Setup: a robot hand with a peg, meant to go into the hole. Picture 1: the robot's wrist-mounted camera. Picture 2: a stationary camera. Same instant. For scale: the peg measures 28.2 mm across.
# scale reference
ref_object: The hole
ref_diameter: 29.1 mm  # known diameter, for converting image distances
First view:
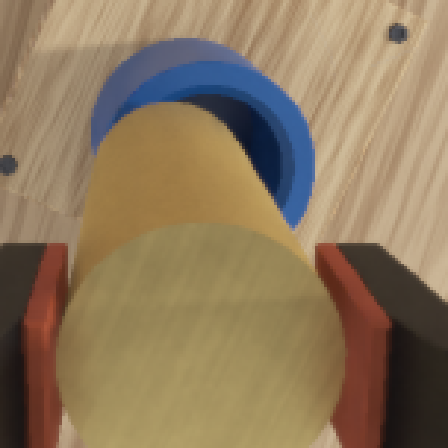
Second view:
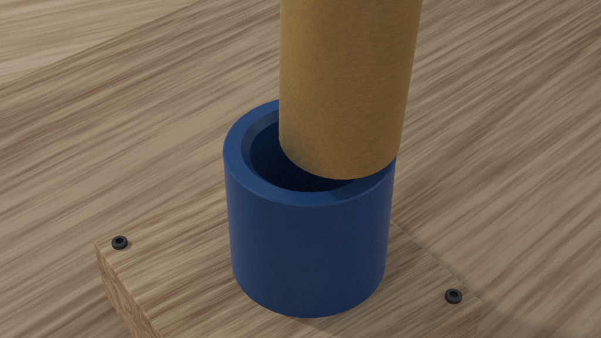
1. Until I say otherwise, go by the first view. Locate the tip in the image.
[169, 178]
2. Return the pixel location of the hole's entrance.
[208, 170]
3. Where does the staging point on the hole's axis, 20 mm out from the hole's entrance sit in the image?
[223, 195]
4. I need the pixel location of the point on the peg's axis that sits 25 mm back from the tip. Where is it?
[173, 203]
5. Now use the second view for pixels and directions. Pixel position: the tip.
[339, 135]
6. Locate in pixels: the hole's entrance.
[309, 145]
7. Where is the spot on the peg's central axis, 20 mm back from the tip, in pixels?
[345, 67]
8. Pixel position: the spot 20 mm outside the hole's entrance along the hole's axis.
[310, 76]
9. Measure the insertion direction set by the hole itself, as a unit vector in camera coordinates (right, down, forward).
[0.00, 0.76, 0.66]
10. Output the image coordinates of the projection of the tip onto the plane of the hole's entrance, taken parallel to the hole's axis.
[338, 157]
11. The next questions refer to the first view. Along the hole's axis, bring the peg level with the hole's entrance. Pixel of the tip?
[166, 170]
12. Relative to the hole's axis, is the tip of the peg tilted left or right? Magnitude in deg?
Right, 4°
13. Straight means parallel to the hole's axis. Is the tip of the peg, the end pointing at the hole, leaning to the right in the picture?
Yes
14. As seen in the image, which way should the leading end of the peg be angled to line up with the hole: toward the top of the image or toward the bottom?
top
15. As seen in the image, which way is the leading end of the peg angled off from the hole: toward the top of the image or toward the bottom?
bottom
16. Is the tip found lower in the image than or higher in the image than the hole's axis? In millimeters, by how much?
Higher, 0.1 mm
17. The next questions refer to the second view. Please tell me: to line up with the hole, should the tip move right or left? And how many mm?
Left, 7.0 mm
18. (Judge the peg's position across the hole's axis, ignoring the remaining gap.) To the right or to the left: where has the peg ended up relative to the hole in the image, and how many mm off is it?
To the right, 7.0 mm
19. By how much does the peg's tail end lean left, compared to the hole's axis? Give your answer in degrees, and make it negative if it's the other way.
-2
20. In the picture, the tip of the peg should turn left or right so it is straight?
right
